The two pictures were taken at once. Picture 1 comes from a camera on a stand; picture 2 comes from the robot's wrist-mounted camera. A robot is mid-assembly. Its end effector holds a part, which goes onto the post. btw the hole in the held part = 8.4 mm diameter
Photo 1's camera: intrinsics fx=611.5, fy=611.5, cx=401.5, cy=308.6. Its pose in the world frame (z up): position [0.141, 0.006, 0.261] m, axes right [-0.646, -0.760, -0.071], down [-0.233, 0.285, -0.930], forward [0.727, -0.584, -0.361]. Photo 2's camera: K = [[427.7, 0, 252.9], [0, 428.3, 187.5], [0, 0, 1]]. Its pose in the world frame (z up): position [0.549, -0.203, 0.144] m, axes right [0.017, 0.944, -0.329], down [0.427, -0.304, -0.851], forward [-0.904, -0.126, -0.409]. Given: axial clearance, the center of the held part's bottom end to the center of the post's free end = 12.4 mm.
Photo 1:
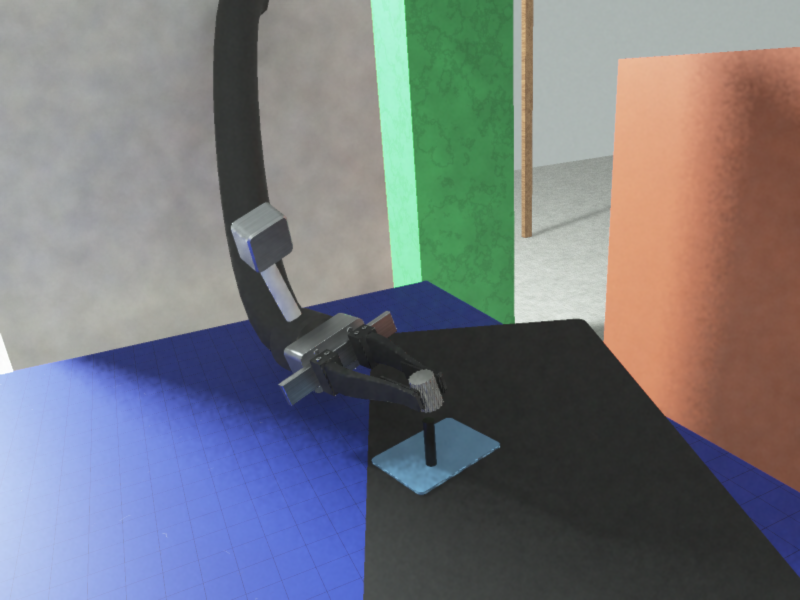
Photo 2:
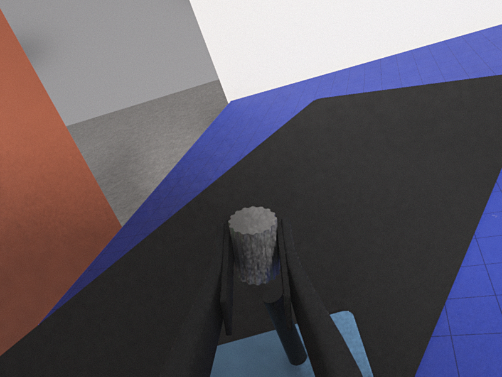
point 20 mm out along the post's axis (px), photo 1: x=426, y=394
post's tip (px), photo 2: x=272, y=295
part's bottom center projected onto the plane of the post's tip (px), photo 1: x=432, y=420
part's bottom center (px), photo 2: x=257, y=269
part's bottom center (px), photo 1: x=431, y=404
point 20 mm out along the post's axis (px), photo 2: x=255, y=255
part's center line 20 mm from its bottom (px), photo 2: x=253, y=227
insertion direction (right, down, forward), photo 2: [0.33, 0.85, 0.41]

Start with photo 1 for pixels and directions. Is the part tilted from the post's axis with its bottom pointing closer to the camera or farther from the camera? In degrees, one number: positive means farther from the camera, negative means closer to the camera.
5.0

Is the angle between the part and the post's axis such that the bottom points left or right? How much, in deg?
right, 14.2°

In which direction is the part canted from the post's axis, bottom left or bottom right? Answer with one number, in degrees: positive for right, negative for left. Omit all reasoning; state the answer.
14.2
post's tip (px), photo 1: x=428, y=420
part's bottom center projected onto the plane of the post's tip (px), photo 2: x=268, y=293

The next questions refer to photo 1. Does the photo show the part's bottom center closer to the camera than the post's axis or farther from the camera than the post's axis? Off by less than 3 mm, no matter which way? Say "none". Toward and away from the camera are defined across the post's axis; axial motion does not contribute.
none
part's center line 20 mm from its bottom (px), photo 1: x=422, y=380
